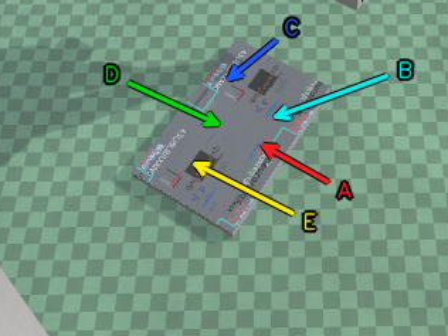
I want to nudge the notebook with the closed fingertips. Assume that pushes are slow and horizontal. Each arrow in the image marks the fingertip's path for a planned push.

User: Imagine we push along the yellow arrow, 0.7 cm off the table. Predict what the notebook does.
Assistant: It slides, and turns clockwise by about 35° (seen from above).
